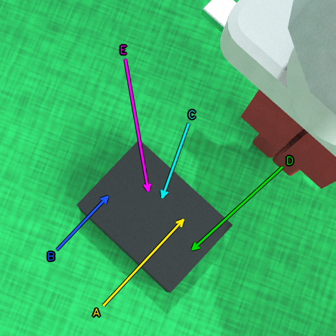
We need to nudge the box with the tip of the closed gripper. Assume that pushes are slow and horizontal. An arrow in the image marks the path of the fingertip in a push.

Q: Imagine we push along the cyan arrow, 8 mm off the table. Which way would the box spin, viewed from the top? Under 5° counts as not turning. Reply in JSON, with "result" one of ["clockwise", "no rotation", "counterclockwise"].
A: {"result": "no rotation"}

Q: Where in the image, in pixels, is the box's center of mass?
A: (153, 217)

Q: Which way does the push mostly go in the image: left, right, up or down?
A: down
